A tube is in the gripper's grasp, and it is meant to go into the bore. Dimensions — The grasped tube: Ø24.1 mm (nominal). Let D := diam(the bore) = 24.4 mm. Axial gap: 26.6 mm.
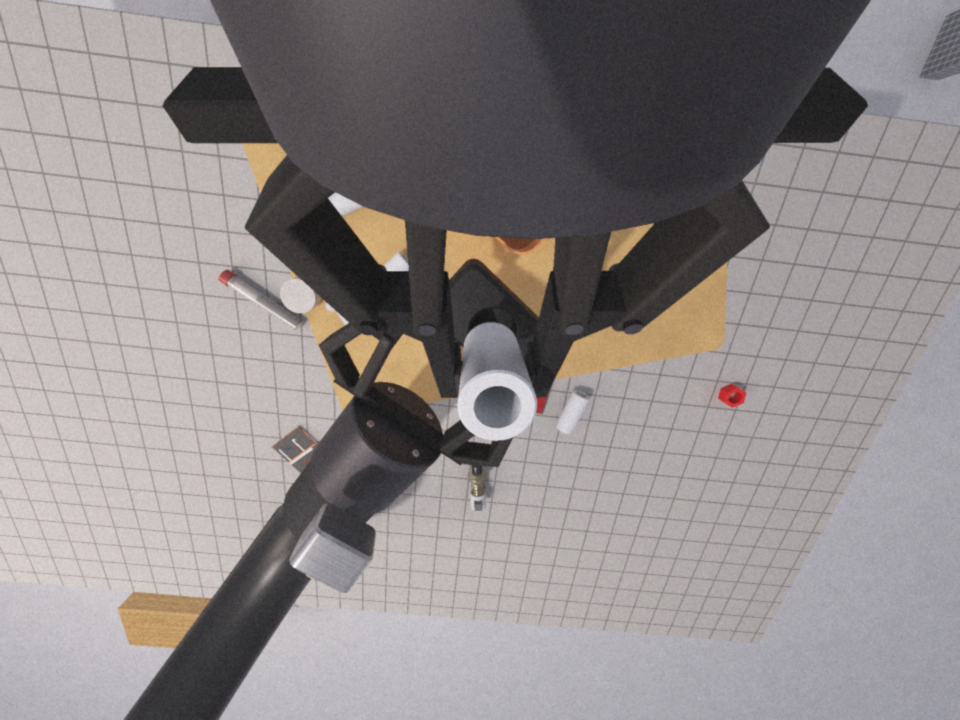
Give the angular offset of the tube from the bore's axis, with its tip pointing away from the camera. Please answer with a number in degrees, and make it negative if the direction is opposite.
0
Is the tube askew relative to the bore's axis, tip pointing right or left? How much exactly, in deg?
0°
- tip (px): (490, 348)
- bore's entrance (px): (493, 331)
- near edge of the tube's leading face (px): (487, 322)
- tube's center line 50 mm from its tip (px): (496, 401)
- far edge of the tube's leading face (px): (494, 373)
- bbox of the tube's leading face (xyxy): [463, 322, 517, 373]
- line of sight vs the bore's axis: 17°
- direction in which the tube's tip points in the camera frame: [-0.01, -0.36, 0.93]
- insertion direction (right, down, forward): [-0.01, -0.36, 0.93]
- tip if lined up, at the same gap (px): (495, 348)
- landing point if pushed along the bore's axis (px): (488, 331)
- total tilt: 0°
